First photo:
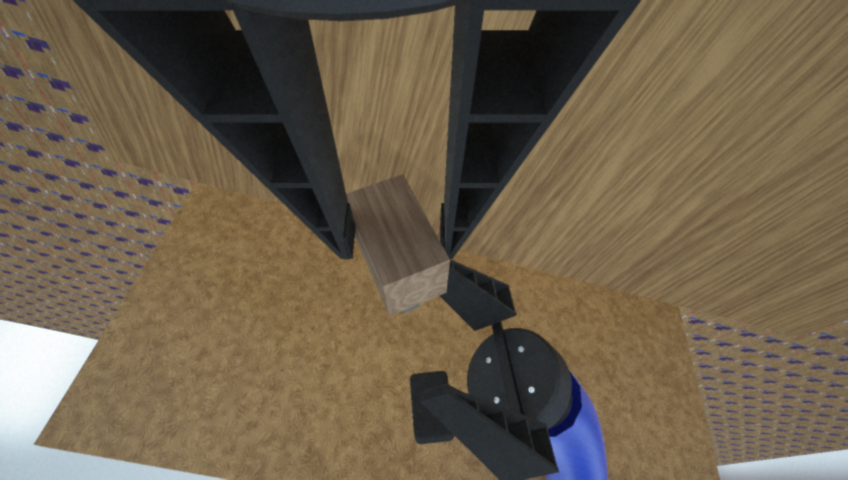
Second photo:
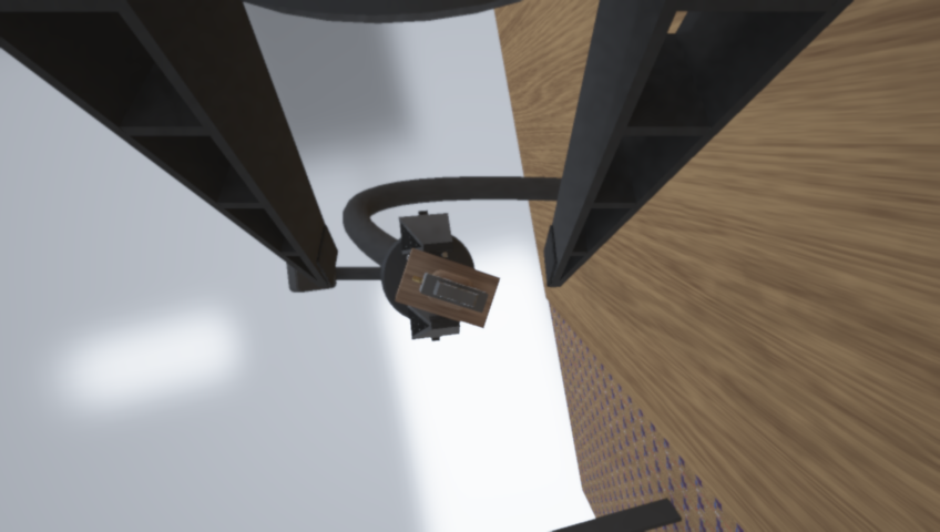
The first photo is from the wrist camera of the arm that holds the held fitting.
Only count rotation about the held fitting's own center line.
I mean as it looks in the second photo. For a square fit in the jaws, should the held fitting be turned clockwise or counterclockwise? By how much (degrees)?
24° counterclockwise
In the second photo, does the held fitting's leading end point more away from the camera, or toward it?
toward
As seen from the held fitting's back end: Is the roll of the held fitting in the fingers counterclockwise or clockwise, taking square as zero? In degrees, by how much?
24° counterclockwise
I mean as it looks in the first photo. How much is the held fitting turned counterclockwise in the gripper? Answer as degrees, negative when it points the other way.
24
